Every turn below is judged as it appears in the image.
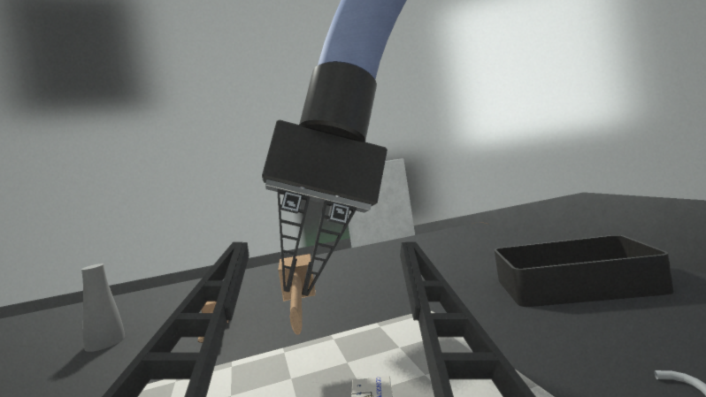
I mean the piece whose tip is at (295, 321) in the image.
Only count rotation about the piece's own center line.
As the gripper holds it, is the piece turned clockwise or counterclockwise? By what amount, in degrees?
23° counterclockwise
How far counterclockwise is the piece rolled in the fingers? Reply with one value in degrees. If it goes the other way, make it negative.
23
